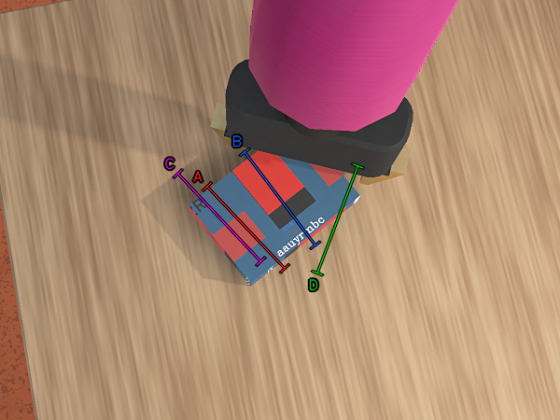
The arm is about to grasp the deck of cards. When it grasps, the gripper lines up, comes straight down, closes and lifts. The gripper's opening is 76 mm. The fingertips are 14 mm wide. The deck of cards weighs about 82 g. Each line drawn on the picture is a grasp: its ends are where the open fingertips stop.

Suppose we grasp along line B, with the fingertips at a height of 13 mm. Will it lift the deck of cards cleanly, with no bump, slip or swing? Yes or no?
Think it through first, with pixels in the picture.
Open fingertips: (244, 152) and (315, 245)
Way in: clear.
The fingers overlap it by 5 mm from their tips.
Width at the pads: 63 mm
Once gripped, the pads press on it head-on.
Weight: about 82 g
Center of mass: (273, 203), 4 mm horizontally from the middle of where it's gripped
The pads can hold that.
Answer: Yes
